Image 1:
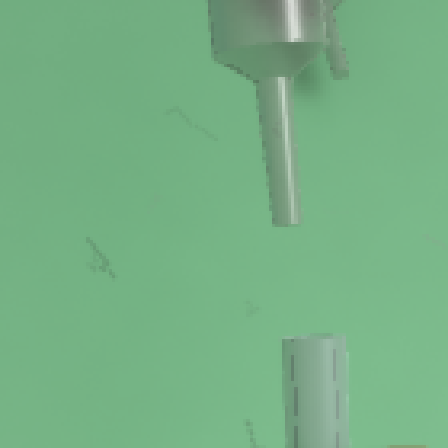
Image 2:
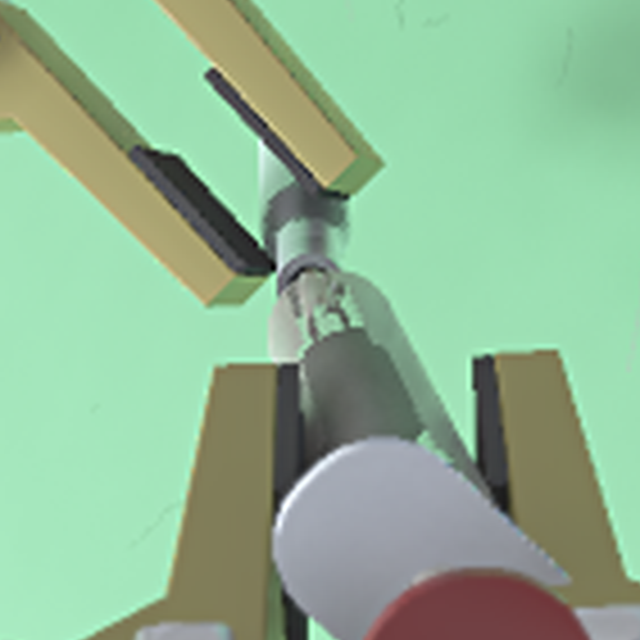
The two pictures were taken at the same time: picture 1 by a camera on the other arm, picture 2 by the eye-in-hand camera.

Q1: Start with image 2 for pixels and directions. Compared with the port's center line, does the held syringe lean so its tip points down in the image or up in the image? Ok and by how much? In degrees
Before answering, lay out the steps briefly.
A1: Tip at (312, 285)
50 mm back along its center line: (370, 427)
If it were straight, that would be at (324, 428)
The difference has a component of 0.6 px down in the image
At about 10.75 px/mm, that's 0.6 / 10.75 = 0.1 mm
Its tail end leans asin(0.1 / 50) = 0° that way
Answer: 0 deg
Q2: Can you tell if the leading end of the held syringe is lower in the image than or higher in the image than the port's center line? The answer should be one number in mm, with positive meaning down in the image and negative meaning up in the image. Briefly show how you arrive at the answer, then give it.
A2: Tip at (312, 285), port at (310, 286)
Gap along the axis ≈ 13.3 mm
Pushed straight in, it lands at (309, 256)
Its miss has a component of 30.1 px up in the image
Scale that way ≈ 8.43 px/mm
Offset = 30.1 / 8.43 = 3.6 mm
Answer: -3.6
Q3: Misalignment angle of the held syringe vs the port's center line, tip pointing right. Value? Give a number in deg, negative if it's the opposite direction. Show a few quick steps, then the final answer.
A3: Tip at (312, 285)
50 mm back along its center line: (370, 427)
If it were straight, that would be at (324, 428)
The difference has a component of 46.4 px right
At about 11.28 px/mm, that's 46.4 / 11.28 = 4.1 mm
Its tail end leans asin(4.1 / 50) = 5° that way, so its tip points left
Answer: -5
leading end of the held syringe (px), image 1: (287, 225)
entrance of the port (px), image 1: (313, 336)
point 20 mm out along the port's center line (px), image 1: (306, 166)
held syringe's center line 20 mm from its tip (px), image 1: (270, 48)
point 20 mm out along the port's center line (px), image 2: (314, 333)
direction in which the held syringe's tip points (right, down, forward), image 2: [-0.11, -0.38, 0.92]
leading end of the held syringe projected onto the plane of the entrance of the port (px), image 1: (292, 339)
